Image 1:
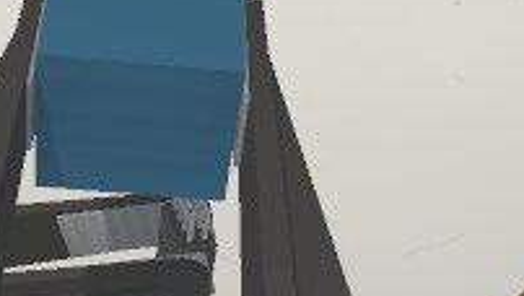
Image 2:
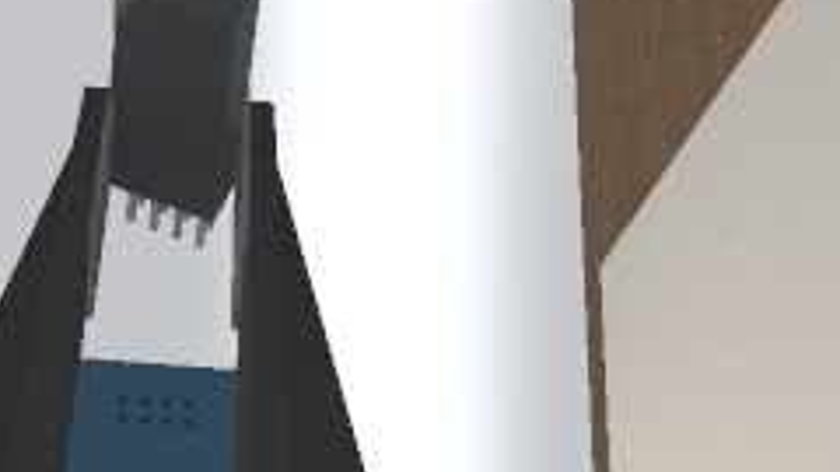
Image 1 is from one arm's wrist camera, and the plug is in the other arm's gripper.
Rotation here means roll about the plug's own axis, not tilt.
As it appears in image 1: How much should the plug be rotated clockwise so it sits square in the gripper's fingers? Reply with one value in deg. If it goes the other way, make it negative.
20
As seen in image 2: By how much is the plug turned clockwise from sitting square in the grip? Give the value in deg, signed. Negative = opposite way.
20
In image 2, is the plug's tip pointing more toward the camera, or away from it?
away
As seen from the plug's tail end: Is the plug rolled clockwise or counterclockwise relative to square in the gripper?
clockwise
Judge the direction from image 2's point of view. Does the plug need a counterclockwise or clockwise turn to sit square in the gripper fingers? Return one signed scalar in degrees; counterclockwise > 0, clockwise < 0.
20
